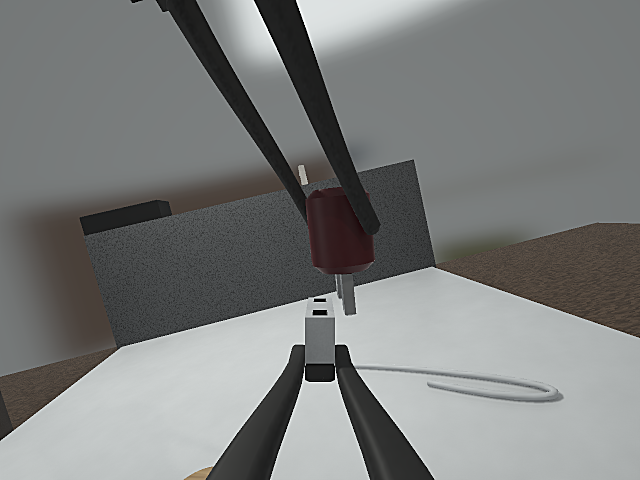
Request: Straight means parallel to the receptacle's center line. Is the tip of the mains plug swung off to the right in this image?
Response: Yes.
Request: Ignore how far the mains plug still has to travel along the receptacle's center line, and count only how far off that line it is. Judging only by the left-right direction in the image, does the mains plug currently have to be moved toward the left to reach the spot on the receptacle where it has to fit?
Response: Yes
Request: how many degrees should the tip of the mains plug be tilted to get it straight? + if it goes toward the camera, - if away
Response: +4°
